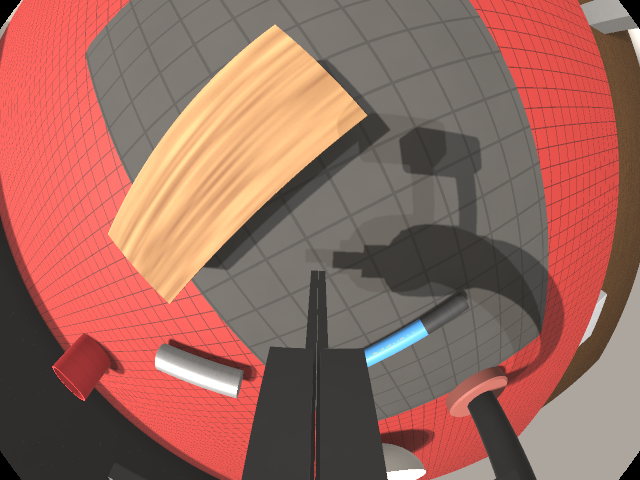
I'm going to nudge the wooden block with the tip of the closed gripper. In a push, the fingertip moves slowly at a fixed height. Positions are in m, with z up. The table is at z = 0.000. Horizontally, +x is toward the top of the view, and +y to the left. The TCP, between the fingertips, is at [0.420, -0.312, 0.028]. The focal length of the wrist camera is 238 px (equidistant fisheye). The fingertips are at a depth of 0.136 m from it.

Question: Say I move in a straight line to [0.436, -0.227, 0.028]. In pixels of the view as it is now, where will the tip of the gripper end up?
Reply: [180, 251]

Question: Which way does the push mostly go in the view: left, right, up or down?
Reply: left

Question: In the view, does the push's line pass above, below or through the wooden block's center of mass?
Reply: Below it

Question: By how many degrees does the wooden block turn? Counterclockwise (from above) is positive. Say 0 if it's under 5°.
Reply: -16

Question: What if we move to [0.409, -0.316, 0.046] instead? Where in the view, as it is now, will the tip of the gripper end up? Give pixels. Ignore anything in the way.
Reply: [325, 313]
